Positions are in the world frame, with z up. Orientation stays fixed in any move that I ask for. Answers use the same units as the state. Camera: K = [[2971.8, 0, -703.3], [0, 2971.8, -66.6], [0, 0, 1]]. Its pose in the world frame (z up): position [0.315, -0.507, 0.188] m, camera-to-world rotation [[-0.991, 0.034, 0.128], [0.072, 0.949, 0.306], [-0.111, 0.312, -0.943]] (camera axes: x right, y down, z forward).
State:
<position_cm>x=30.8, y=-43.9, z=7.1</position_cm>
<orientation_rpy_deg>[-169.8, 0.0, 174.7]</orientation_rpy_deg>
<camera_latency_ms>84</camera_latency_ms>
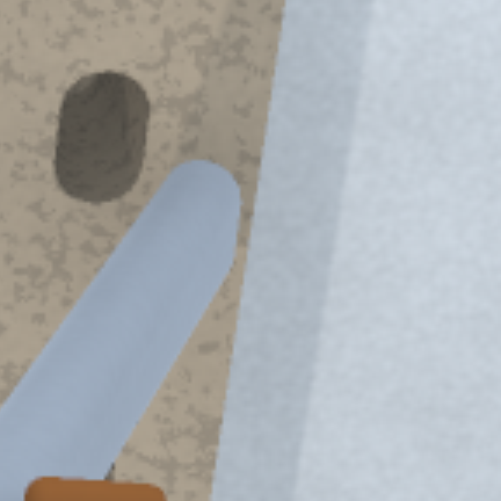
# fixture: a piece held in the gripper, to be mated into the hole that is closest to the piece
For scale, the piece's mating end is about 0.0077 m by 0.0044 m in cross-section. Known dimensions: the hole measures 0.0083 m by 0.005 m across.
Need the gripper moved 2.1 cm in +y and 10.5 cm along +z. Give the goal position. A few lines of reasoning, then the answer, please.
Now at x=30.8, y=-43.9, z=7.1
Move by x=0.0, y=2.1, z=10.5
x: 30.8 + 0.0 = 30.8
y: -43.9 + 2.1 = -41.8
z: 7.1 + 10.5 = 17.6
Answer: x=30.8, y=-41.8, z=17.6
